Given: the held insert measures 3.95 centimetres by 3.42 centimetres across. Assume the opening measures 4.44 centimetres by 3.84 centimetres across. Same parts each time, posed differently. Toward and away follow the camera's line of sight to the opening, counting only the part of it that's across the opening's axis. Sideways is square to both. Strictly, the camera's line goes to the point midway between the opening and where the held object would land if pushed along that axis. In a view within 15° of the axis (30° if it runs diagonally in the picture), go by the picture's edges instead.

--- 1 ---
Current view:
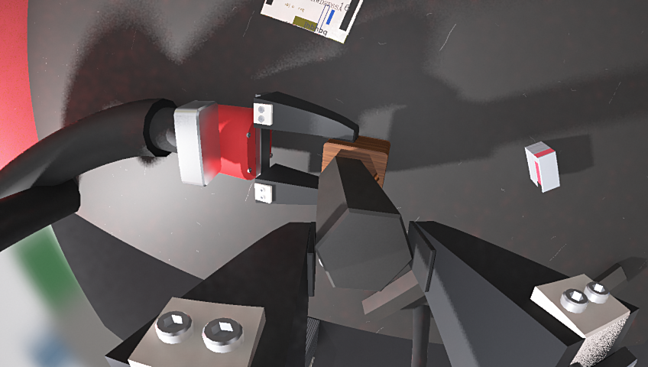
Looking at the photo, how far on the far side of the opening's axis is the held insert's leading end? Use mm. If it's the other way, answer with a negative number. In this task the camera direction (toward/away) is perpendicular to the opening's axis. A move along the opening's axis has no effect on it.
4.2
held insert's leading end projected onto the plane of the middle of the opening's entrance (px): (345, 175)
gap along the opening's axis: 6.2 mm

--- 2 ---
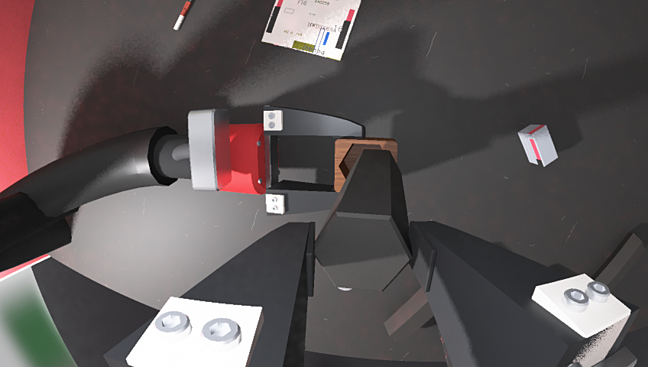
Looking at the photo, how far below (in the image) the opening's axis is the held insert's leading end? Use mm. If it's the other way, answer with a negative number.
0.5
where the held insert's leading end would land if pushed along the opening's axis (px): (376, 168)
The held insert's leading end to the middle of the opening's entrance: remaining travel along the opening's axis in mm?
Unclear from nearly end-on: roughly 0 to 23 mm. A look from the side would settle it.

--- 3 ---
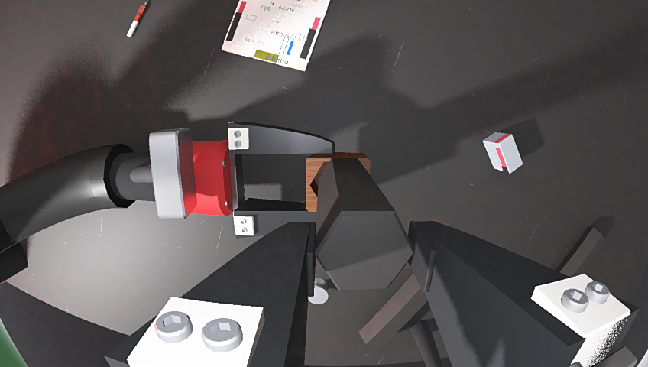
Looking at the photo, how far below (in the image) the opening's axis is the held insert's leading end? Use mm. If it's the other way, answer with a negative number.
-6.0
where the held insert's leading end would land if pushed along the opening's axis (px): (343, 178)
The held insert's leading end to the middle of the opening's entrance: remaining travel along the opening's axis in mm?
Unclear from nearly end-on: roughly 0 to 15 mm. A look from the side would settle it.

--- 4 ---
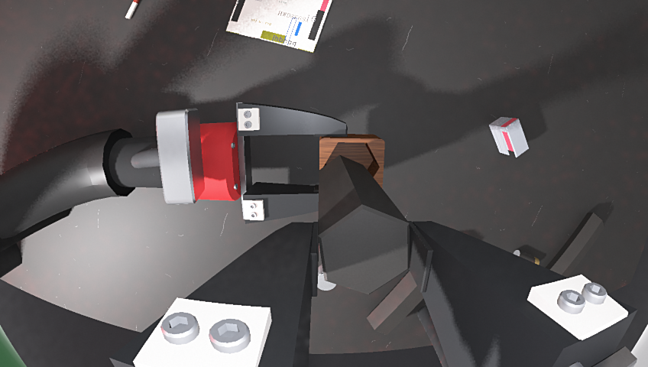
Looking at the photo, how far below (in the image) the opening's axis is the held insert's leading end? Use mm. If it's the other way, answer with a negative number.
9.8
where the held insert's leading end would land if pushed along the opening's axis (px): (342, 179)
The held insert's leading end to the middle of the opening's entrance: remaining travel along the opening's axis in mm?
Unclear from nearly end-on: roughly 0 to 13 mm. A look from the side would settle it.

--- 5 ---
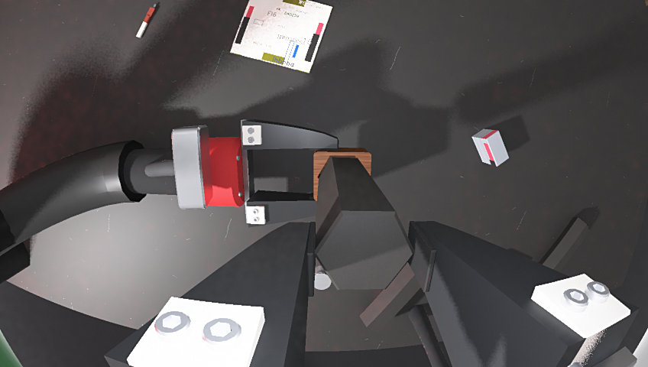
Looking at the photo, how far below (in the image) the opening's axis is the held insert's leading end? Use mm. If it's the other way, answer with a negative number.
-5.2
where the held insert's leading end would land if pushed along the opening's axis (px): (341, 171)
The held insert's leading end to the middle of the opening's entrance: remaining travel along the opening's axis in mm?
Unclear from nearly end-on: roughly 17 to 43 mm. A look from the side would settle it.

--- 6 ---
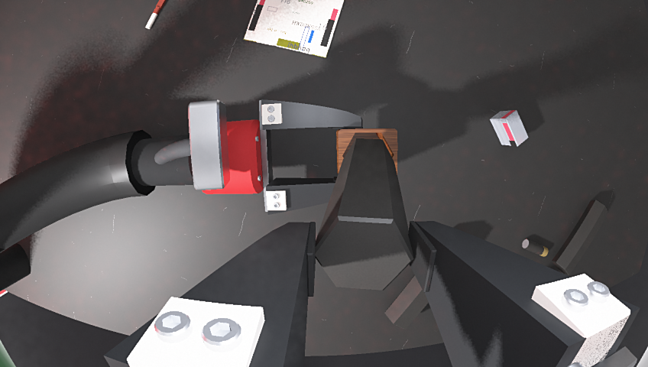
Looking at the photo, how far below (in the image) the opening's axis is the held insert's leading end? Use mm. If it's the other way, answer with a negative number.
1.5
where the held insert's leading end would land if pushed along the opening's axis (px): (364, 157)
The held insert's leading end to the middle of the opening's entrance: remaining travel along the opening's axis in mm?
Unclear from nearly end-on: roughly 10 to 35 mm. A look from the side would settle it.

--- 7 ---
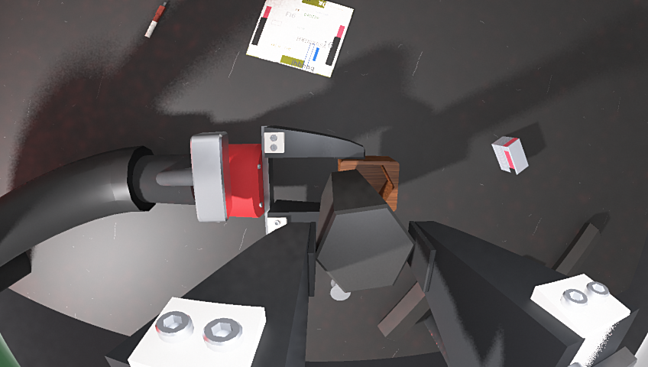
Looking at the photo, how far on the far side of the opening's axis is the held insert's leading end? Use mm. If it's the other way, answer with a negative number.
-9.5
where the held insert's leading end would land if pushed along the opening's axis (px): (344, 186)
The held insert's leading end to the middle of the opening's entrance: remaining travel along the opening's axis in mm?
Unclear at this size: roughly 5 to 30 mm. A closer look would settle it.

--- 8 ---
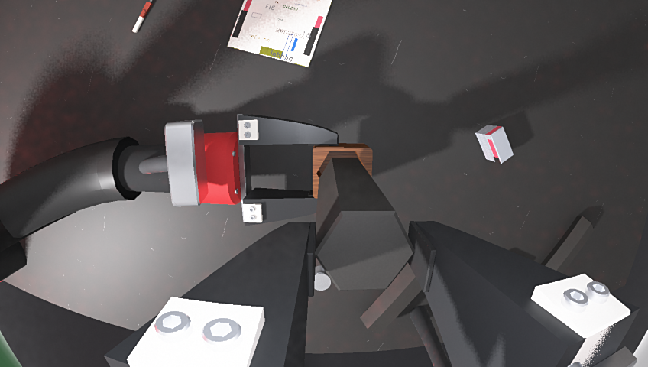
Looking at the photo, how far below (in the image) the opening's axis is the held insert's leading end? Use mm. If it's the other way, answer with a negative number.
0.0
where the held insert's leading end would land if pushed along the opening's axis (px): (342, 173)
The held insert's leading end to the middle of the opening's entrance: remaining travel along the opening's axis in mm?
Unclear from nearly end-on: roughly 8 to 33 mm. A look from the side would settle it.
